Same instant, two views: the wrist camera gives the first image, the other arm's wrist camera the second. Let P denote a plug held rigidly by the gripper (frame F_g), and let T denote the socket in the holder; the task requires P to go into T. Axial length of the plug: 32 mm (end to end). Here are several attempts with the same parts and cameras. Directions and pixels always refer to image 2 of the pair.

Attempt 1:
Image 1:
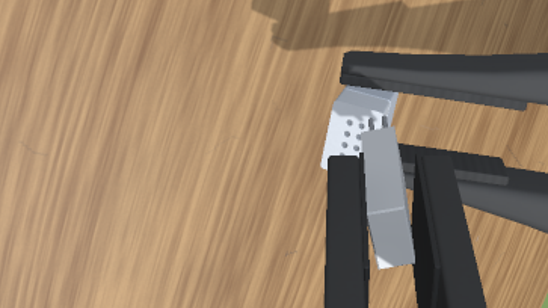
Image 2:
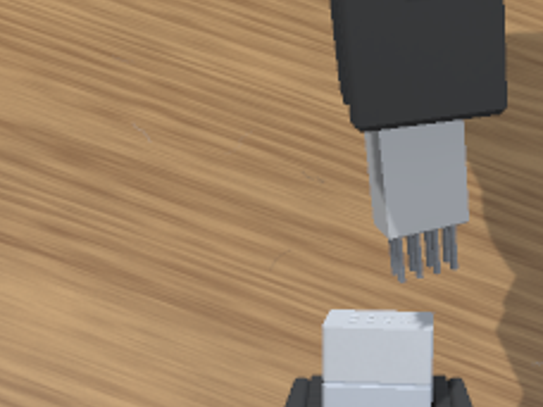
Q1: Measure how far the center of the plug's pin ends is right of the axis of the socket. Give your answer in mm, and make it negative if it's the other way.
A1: 6.2
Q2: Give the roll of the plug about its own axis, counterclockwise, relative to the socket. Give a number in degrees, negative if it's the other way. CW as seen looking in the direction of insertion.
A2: 22.5
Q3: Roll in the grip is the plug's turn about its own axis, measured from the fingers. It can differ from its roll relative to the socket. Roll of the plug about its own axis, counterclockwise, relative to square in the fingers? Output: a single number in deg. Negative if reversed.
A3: 11.9
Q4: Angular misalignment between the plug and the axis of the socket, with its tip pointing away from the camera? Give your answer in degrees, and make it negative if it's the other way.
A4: 14.2
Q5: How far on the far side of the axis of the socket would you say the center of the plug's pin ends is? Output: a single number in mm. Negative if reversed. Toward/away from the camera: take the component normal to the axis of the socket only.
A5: -6.8
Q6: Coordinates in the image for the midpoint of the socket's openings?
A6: [379, 319]

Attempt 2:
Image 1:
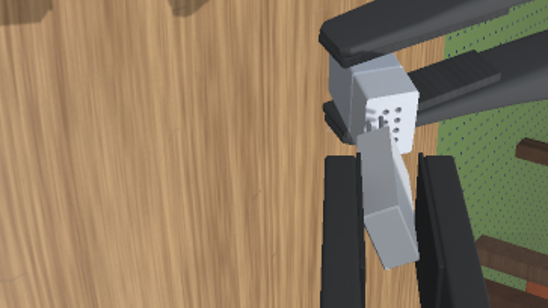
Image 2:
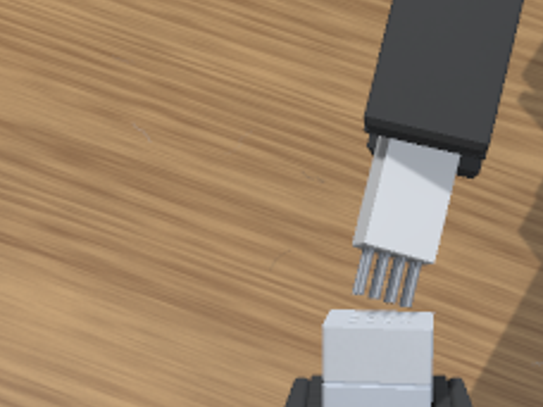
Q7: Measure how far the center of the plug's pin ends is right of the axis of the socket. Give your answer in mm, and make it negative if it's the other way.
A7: 0.2
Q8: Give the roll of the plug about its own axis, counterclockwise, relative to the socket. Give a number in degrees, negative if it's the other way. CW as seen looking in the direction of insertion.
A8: 21.1
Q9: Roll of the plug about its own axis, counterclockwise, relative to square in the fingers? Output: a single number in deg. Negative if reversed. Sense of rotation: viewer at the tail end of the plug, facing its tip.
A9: 21.1
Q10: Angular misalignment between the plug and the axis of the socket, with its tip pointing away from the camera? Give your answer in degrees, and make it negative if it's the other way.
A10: -17.3
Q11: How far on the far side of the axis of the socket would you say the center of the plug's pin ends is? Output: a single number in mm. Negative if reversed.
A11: 2.6
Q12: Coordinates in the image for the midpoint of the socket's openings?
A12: [379, 319]

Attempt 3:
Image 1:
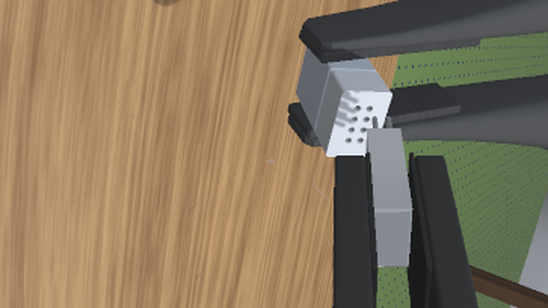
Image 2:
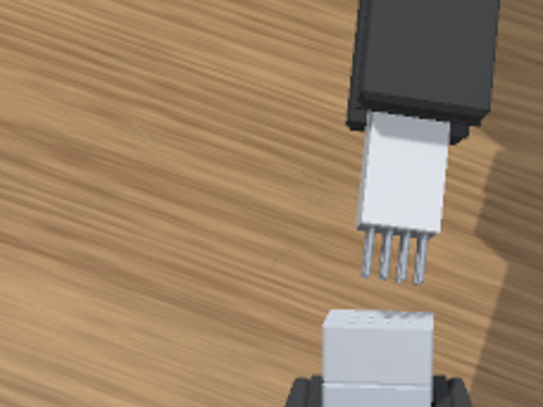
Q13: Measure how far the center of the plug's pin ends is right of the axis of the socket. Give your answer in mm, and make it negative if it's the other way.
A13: 1.7
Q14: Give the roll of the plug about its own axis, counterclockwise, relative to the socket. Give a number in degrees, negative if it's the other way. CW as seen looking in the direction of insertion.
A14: 12.4
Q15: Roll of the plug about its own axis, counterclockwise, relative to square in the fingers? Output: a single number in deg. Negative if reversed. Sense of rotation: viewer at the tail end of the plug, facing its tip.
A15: 0.0
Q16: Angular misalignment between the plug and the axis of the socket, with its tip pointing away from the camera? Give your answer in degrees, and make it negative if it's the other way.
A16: -19.0
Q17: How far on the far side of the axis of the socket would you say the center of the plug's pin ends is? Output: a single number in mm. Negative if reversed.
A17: -2.0
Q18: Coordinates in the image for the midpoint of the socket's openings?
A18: [379, 319]

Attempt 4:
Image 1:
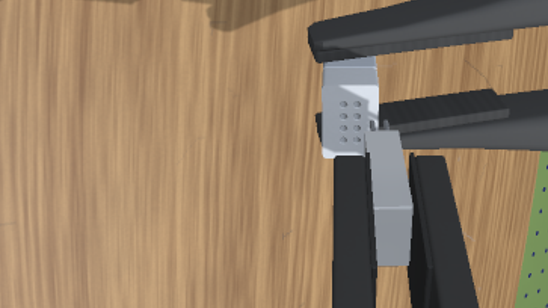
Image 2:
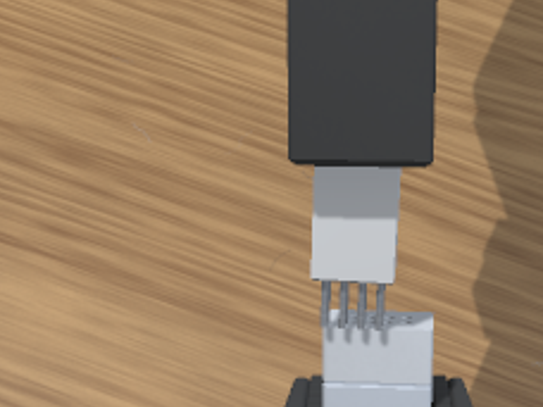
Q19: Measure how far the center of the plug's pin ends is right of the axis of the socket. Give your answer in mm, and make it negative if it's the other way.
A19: -4.0
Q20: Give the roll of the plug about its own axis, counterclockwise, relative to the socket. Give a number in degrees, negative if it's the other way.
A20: 0.0
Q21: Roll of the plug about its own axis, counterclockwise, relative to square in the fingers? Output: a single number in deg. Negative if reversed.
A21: 0.0
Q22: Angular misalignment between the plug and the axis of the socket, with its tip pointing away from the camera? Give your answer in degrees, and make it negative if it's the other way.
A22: 1.2
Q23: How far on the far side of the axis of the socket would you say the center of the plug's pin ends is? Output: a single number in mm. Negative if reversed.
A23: -5.1
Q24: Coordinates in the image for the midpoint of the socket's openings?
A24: [379, 319]

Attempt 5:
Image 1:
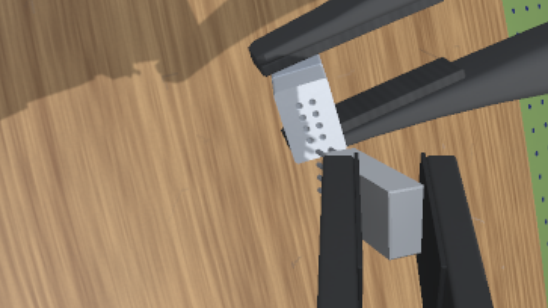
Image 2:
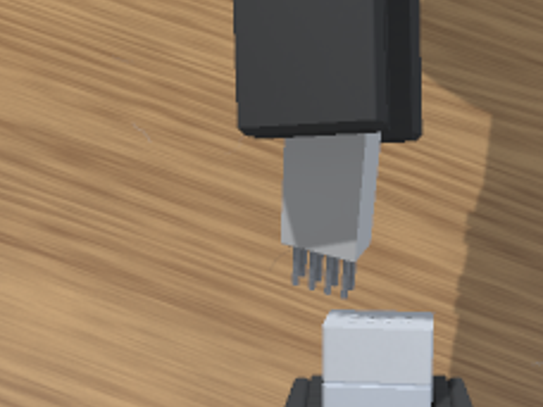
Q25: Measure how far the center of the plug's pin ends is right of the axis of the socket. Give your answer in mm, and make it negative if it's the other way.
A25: -8.3
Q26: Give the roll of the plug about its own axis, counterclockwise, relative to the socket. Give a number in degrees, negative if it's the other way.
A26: -15.3
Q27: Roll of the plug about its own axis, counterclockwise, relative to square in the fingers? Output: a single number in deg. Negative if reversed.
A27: 2.3
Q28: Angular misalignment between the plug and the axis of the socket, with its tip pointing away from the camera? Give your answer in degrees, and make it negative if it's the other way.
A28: 19.1
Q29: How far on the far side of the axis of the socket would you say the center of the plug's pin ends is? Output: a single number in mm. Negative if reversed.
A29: 0.8
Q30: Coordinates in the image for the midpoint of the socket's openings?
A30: [379, 319]
